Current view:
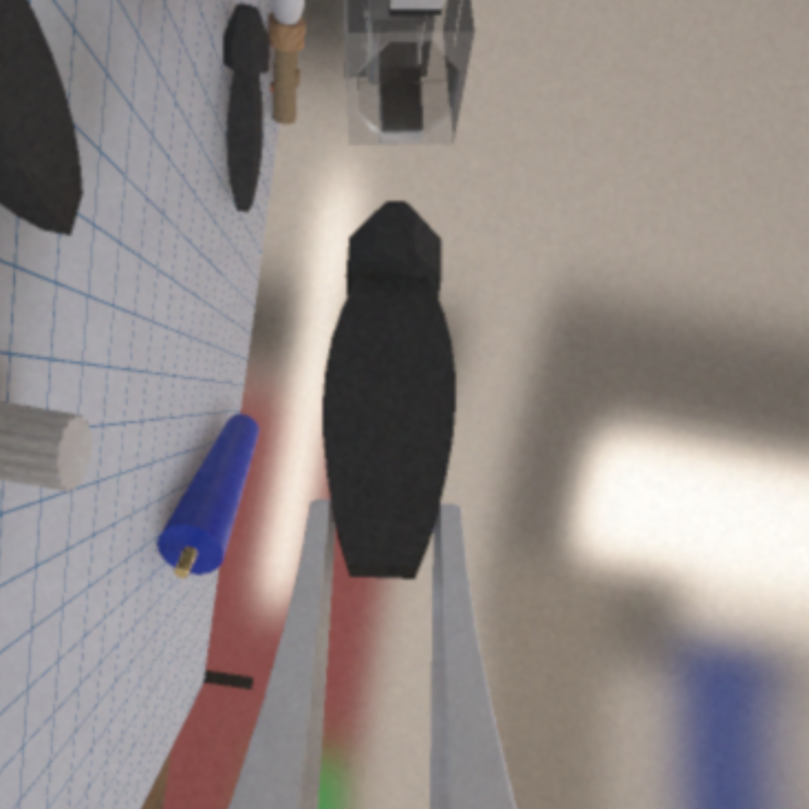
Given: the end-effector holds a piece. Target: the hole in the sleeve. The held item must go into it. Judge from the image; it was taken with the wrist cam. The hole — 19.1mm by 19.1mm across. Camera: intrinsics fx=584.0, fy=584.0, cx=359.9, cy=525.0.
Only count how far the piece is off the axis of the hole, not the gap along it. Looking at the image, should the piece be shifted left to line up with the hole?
No

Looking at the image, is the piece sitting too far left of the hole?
Yes

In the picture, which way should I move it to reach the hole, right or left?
right

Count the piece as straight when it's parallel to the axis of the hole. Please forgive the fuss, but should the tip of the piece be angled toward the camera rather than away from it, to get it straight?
Yes

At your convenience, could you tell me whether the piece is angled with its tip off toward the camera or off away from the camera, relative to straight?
Away

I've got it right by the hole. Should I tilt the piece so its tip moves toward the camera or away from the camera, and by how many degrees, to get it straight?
Tip toward the camera, 9°

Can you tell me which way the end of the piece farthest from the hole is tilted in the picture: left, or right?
Left

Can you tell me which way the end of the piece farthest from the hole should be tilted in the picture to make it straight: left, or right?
Right
